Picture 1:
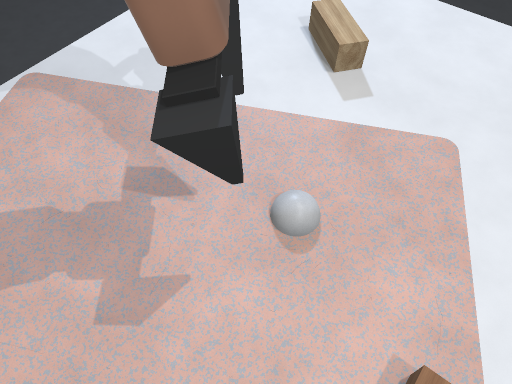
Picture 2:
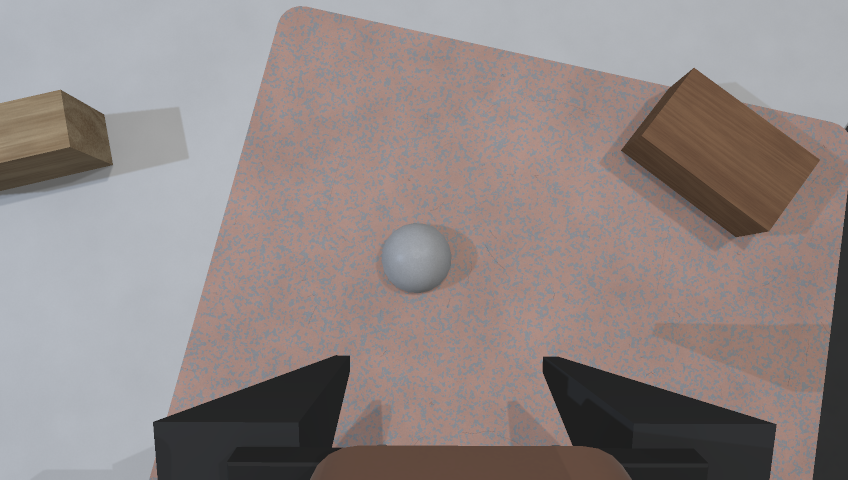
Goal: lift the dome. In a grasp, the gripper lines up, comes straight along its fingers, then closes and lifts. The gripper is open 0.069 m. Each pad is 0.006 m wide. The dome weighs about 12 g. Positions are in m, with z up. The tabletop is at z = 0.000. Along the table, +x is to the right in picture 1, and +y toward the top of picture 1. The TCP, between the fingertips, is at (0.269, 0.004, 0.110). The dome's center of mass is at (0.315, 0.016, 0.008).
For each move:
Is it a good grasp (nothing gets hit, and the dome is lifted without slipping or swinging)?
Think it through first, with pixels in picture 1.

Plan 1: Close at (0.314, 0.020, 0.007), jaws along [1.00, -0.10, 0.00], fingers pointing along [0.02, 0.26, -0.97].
Open fingertips: (253, 202) and (336, 209)
Their height above the table: 0.007 m
Way in: clear.
The fingers overlap it by 0.015 m from their tips.
Width at the pads: 0.039 m
Once gripped, the pads press on it about 20° from head-on.
Weight: about 12 g
Center of mass: (296, 209)
The pads can hold that.
Answer: Yes.
